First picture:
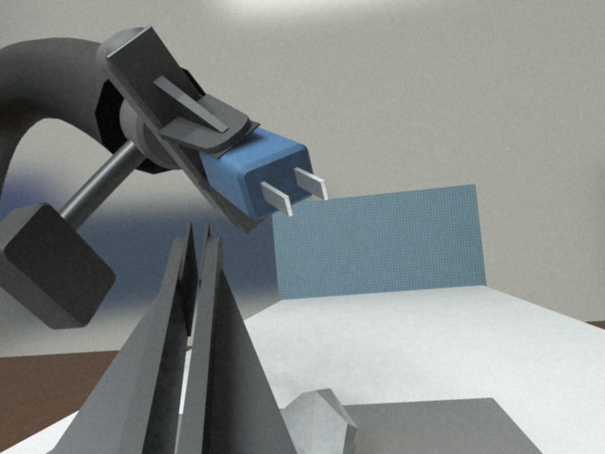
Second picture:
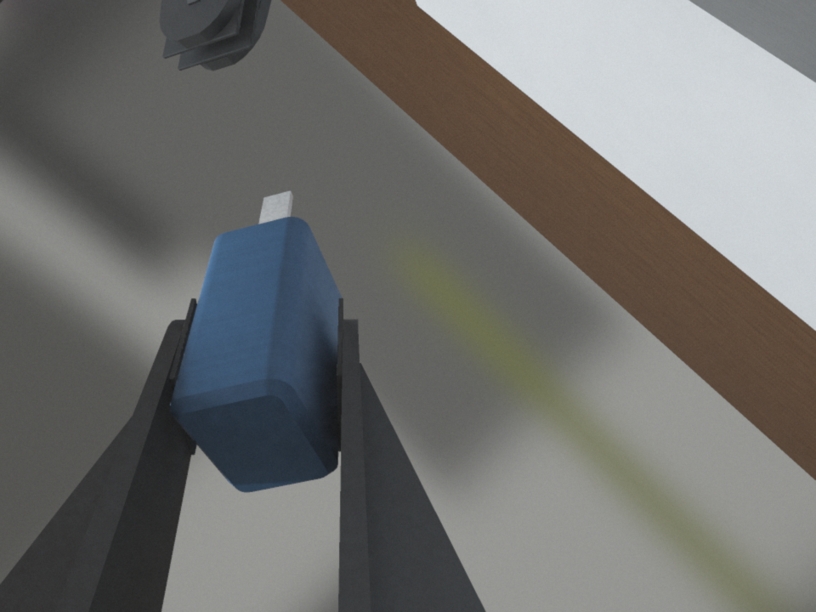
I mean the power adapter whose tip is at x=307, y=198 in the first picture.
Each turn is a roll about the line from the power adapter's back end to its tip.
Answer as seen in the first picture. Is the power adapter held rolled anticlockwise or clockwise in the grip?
Clockwise

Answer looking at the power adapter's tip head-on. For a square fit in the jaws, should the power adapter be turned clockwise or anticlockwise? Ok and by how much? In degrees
Anticlockwise, 18.1°

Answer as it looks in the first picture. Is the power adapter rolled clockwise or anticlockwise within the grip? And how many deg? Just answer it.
Clockwise, 18.1°

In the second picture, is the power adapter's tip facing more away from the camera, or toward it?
Away

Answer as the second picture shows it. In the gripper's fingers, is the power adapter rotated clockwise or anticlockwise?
Anticlockwise
